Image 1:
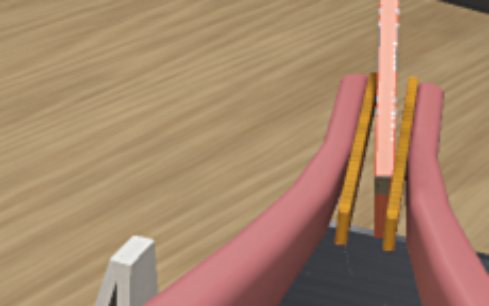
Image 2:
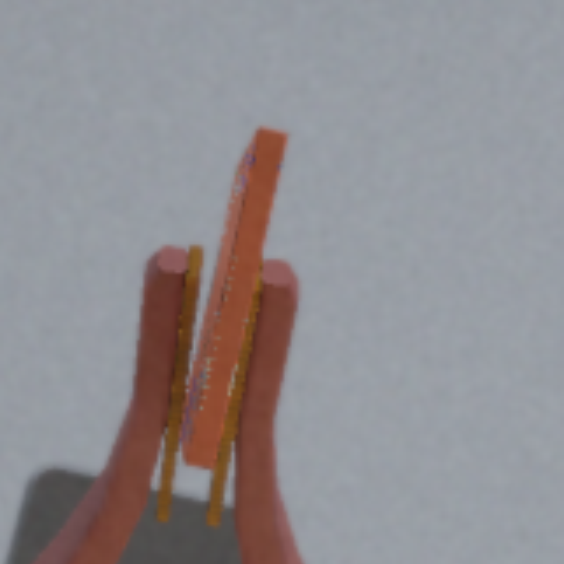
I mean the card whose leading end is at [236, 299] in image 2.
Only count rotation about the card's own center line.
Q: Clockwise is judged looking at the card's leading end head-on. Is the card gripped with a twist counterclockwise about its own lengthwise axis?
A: No

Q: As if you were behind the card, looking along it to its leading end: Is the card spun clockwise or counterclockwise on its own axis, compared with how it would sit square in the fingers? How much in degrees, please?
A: Counterclockwise, 6°

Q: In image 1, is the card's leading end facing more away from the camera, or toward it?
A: Away

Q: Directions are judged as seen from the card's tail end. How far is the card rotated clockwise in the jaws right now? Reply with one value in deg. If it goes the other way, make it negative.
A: -6
